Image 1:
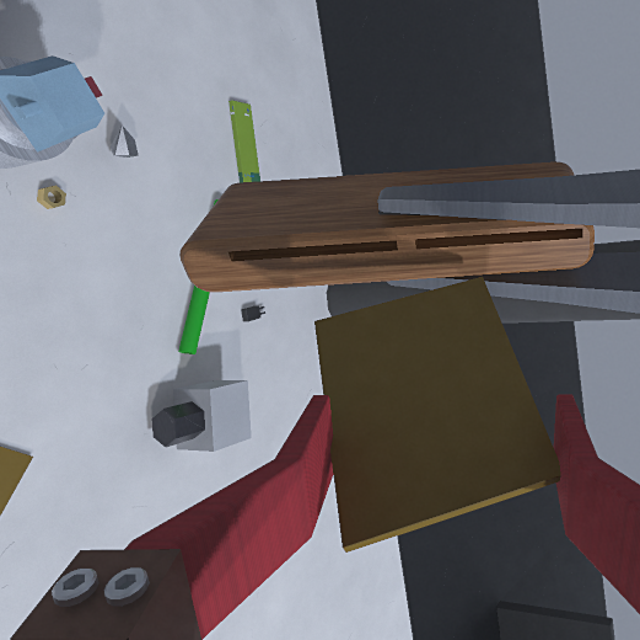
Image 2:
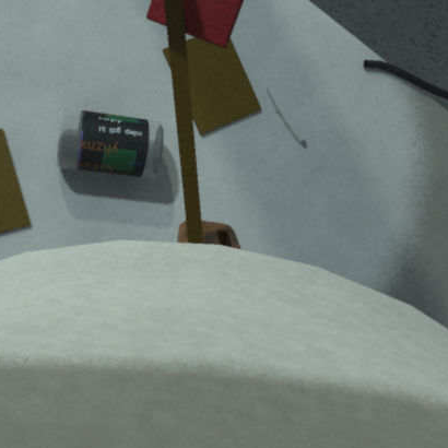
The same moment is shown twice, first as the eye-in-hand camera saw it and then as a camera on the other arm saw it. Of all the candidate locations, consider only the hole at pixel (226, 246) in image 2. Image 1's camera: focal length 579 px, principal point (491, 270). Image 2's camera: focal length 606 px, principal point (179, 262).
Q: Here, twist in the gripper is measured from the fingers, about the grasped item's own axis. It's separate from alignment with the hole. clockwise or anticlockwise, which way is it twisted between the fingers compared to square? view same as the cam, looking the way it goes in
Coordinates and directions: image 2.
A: anticlockwise

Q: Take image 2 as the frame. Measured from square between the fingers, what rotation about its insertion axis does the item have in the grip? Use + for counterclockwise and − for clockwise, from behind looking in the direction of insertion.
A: 4°

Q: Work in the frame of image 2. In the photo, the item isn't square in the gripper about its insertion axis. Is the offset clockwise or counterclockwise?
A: Counterclockwise

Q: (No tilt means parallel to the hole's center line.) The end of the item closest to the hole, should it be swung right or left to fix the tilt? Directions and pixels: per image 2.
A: It should be swung left.

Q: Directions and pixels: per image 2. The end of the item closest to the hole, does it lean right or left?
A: It leans right.

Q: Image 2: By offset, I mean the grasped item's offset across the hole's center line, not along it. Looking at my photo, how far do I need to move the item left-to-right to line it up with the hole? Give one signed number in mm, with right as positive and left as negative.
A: +10.9 mm

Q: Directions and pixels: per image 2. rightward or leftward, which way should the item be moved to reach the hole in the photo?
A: rightward

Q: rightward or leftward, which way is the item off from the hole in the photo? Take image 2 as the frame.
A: leftward

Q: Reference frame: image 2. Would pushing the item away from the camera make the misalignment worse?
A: No

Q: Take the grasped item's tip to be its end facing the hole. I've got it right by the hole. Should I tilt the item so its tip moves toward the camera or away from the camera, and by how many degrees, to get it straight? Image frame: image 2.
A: Tip toward the camera, 15°

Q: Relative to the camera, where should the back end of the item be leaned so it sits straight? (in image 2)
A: Away from the camera

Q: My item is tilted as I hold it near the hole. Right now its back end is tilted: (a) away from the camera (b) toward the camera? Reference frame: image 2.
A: b

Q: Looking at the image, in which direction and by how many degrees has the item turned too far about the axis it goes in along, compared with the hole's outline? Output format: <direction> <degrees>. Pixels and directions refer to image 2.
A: counterclockwise 2
